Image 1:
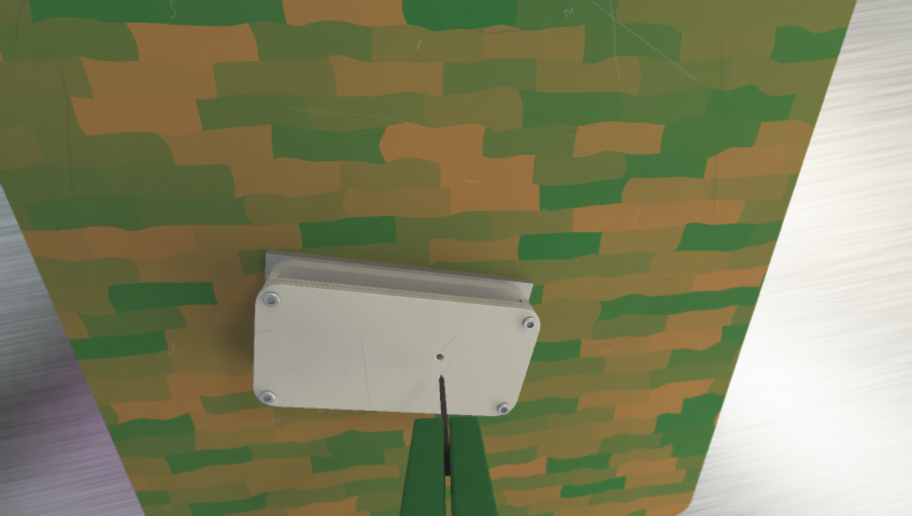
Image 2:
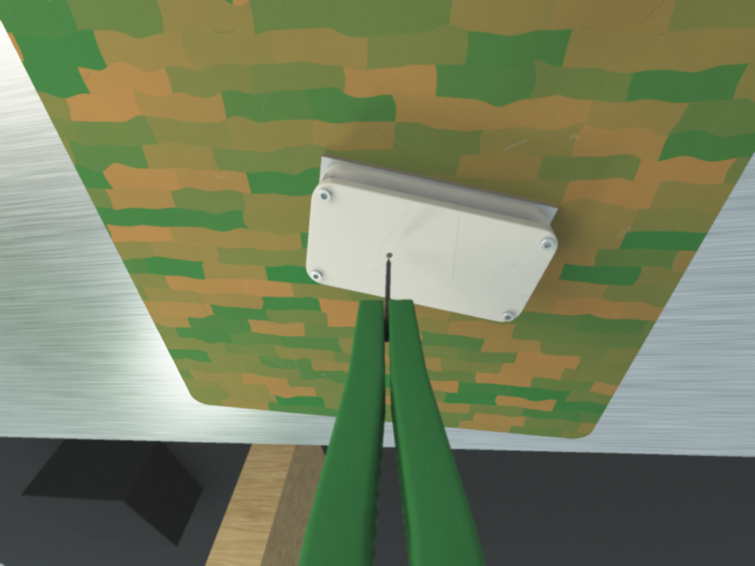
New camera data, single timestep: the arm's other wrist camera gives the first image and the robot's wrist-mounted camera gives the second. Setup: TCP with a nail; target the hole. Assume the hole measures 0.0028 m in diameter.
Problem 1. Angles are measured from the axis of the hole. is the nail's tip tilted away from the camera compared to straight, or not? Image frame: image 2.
no
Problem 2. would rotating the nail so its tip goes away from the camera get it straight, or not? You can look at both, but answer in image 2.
yes
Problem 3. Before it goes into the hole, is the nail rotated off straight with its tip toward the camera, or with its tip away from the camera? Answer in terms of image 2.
It's rotated with its tip toward the camera.
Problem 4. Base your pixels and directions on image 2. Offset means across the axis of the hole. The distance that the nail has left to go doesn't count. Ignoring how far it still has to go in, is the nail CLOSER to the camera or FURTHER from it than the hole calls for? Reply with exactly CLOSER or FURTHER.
CLOSER
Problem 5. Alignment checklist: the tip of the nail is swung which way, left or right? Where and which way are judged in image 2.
left
